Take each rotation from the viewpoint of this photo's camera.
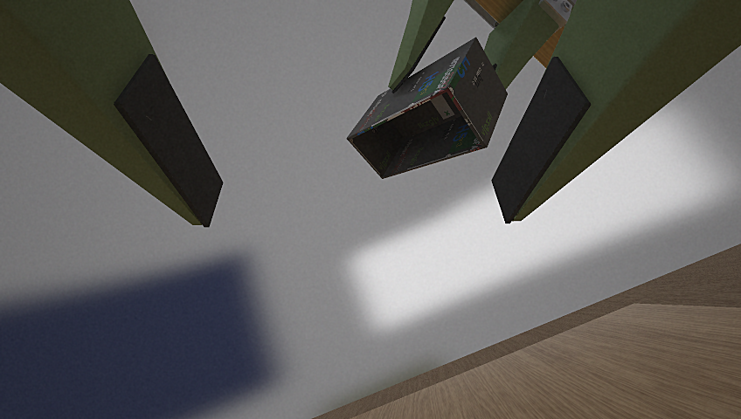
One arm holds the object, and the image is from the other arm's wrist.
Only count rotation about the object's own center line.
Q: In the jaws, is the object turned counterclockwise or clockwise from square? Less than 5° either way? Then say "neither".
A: Clockwise
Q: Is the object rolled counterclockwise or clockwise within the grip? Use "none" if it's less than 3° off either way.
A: Clockwise
